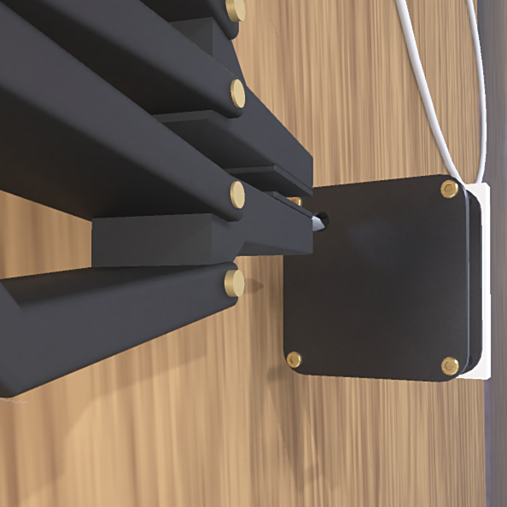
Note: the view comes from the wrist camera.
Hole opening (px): (319, 221)
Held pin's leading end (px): (323, 227)
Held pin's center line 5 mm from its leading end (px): (317, 224)
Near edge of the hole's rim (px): (327, 223)
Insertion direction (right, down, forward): [0.40, 0.02, 0.91]
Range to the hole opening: 19.8 cm
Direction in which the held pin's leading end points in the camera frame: [0.36, 0.02, 0.93]
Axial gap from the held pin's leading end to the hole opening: 10.4 mm
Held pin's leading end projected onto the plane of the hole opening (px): (337, 231)
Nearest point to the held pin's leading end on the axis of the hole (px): (305, 217)
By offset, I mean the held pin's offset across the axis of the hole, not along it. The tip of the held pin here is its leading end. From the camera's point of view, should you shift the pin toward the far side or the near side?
The far side
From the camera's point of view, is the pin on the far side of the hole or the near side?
The near side
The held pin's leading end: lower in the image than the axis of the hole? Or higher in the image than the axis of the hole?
Lower
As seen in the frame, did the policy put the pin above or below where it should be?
Below
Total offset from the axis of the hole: 8.0 mm
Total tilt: 2.9 degrees
